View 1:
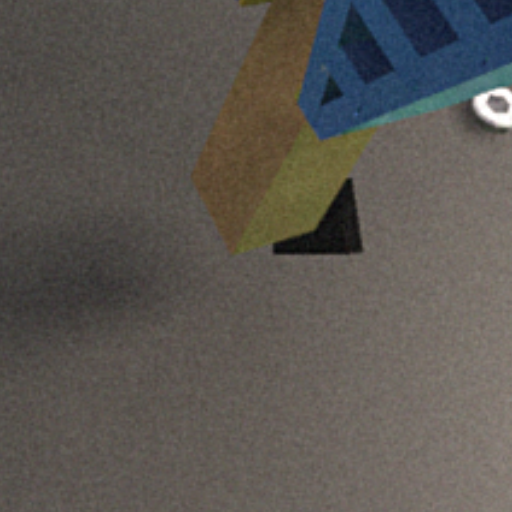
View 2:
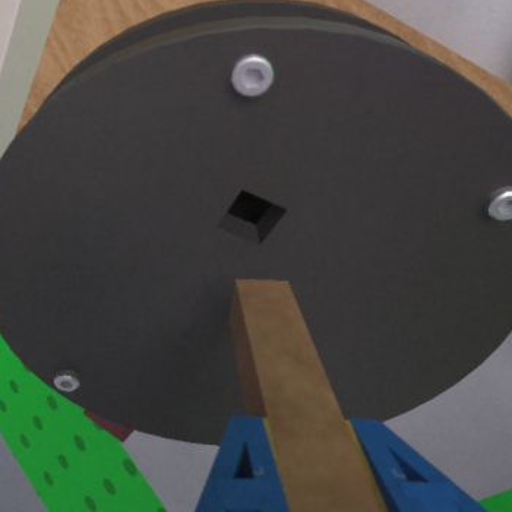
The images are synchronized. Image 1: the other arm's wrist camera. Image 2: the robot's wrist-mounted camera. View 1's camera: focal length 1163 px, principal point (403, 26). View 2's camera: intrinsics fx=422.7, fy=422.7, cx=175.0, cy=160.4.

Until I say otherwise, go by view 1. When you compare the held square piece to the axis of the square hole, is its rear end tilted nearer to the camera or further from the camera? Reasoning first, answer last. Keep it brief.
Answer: If it were straight, the held square piece would be seen about 34° from end-on
It's seen about 37° from end-on
Its rear end leans 37 - 34 = 3° further from the camera, so its leading end points nearer to the camera
Answer: further
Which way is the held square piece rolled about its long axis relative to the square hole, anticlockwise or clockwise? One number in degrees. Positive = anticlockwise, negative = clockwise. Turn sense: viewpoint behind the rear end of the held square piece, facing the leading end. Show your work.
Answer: Across its leading end, its midline runs from (231, 165) to (273, 242)
Matched to the square hole, that would run from (248, 163) to (256, 244)
So it's rolled about 23° anticlockwise
Answer: 23
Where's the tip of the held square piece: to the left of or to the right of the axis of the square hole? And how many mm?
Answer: 6.5 mm left
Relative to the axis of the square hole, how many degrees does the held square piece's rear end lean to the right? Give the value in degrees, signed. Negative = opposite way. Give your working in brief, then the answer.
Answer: Leading end at (252, 203)
10 mm back along its center line: (283, 145)
If it were straight, that would be at (269, 144)
The difference has a component of 13.7 px to the right
At about 10.76 px/mm, that's 13.7 / 10.76 = 1.3 mm
Its rear end leans asin(1.3 / 10) = 7° that way, so its leading end points to the left
Answer: 7
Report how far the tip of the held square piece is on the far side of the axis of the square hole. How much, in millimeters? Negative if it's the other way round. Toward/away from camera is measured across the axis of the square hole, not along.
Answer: -8.3
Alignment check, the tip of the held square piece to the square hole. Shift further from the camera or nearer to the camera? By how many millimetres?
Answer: 8.3 mm further
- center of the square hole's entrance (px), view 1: (314, 214)
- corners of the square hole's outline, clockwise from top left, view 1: (266, 176), (352, 177), (363, 254), (273, 254)
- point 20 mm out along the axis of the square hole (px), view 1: (354, 106)
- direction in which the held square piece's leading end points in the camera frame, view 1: [-0.38, 0.65, 0.66]
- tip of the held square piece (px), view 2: (258, 301)
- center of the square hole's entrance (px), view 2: (251, 218)
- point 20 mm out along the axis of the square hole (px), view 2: (267, 300)
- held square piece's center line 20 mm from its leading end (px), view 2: (286, 400)
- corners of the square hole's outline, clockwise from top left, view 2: (242, 189), (287, 209), (259, 245), (215, 227)
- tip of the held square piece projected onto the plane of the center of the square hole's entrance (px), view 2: (250, 259)
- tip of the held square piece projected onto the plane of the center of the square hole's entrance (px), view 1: (236, 258)
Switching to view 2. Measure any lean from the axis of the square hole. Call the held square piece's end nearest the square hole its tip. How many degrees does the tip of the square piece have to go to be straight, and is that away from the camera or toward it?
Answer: 6°, toward the camera
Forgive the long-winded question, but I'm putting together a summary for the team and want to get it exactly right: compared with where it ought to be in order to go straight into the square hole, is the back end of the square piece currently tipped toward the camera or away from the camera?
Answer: Toward
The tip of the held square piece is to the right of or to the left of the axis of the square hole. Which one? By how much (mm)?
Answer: 1.5 mm left
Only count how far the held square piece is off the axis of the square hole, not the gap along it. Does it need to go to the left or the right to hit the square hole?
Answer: right
